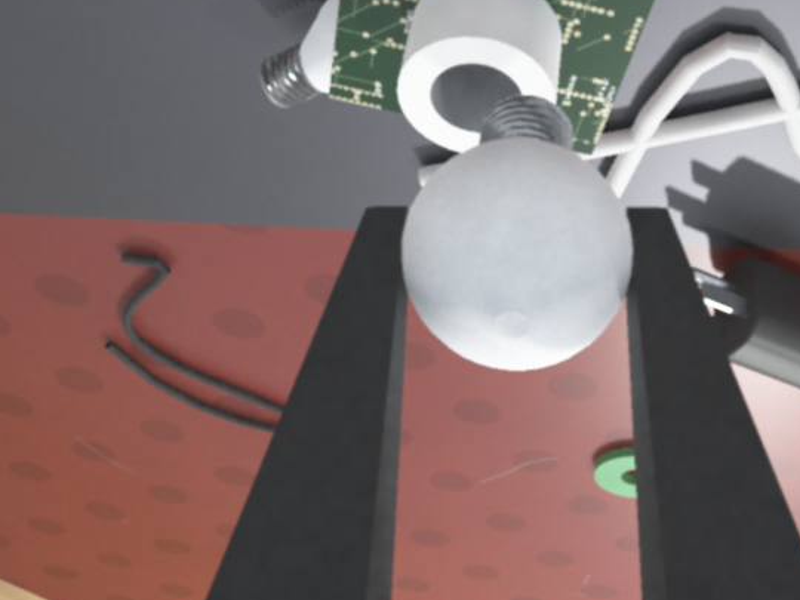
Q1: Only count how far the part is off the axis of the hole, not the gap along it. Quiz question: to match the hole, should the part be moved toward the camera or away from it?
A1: Away from it
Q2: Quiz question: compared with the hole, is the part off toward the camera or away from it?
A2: Toward it
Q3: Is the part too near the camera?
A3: Yes
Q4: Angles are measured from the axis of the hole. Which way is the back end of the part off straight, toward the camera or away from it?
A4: Toward the camera, by 16.6°.
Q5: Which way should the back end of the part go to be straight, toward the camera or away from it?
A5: Away from the camera, by 16.6°.
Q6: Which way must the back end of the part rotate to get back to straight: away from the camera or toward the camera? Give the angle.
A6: Away from the camera, 16.6°
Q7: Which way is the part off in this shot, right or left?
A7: It's off to the right.
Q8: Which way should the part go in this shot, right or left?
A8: It should go left.
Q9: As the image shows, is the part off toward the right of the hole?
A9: Yes
